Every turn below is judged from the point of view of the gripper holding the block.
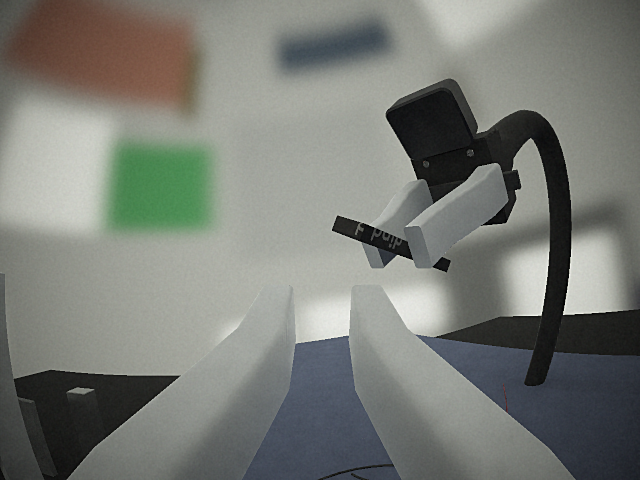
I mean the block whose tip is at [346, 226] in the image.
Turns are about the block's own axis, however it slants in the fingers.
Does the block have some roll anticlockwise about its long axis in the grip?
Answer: yes
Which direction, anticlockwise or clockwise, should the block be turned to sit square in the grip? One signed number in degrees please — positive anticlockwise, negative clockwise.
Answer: -18
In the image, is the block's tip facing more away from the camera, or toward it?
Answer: toward
